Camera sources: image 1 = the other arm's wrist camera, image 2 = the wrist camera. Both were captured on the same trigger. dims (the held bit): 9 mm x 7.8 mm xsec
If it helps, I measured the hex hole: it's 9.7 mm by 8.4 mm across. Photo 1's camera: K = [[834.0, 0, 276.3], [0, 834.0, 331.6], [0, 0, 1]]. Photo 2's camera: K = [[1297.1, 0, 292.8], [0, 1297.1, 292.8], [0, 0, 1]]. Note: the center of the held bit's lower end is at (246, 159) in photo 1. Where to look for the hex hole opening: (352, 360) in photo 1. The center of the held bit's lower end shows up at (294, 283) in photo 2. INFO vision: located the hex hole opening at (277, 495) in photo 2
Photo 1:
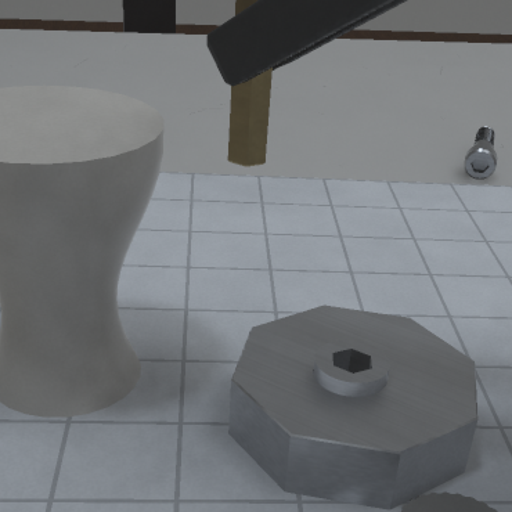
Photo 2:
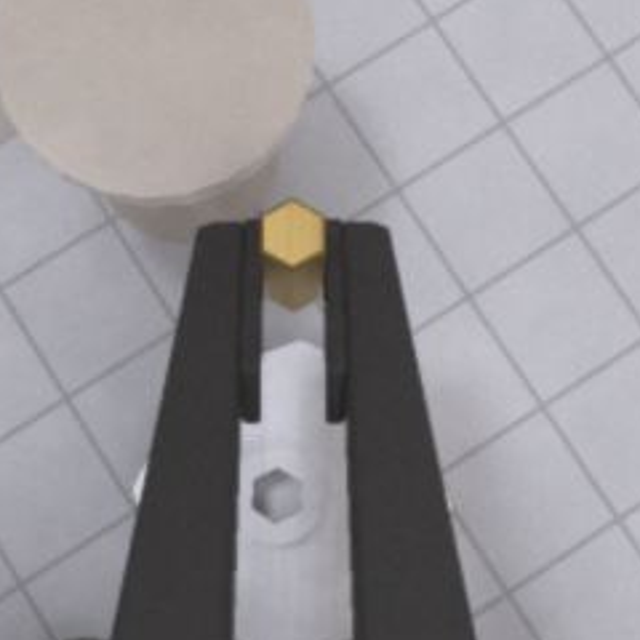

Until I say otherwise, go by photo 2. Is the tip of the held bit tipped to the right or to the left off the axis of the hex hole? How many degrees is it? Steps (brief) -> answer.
Tip at (294, 283)
30 mm back along its center line: (293, 246)
If it were straight, that would be at (294, 242)
The difference has a component of 1.4 px to the left
At about 8.04 px/mm, that's 1.4 / 8.04 = 0.2 mm
Its tail end leans asin(0.2 / 30) = 0° that way
Final answer: 0°

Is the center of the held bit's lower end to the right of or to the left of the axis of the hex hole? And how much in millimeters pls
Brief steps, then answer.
Tip at (294, 283), hex hole at (277, 495)
Gap along the axis ≈ 37.4 mm
Pushed straight in, it lands at (294, 319)
Its miss has a component of 16.9 px to the right
Scale that way ≈ 5.76 px/mm
Offset = 16.9 / 5.76 = 2.9 mm
Final answer: right, 2.9 mm

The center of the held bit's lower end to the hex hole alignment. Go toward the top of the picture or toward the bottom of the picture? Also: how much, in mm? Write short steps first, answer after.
Tip at (294, 283), hex hole at (277, 495)
Gap along the axis ≈ 37.4 mm
Pushed straight in, it lands at (294, 319)
Its miss has a component of 176.4 px toward the top of the picture
Scale that way ≈ 5.76 px/mm
Offset = 176.4 / 5.76 = 30.6 mm
Final answer: down, 30.6 mm

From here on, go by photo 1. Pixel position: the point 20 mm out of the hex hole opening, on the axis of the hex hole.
(363, 279)

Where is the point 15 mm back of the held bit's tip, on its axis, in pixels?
(250, 88)

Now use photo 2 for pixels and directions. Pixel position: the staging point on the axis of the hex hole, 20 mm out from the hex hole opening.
(275, 494)

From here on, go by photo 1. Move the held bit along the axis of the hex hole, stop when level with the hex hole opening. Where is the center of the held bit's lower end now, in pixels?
(238, 312)
